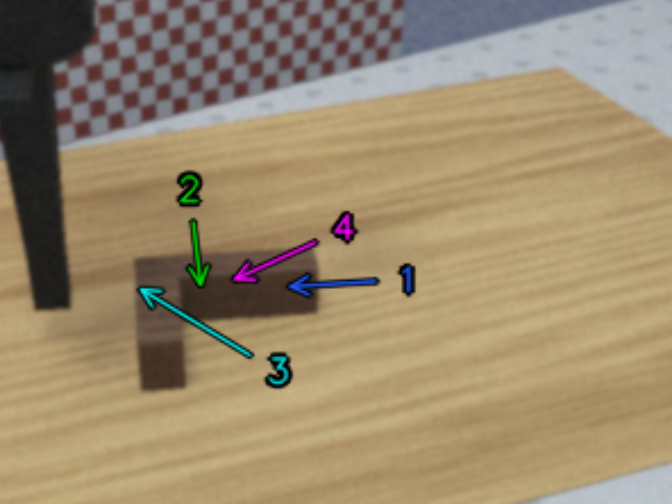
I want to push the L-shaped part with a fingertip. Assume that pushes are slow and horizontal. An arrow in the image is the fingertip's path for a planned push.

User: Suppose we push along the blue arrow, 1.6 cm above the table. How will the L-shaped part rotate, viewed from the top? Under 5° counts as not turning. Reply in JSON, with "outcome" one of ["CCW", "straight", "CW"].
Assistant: {"outcome": "straight"}
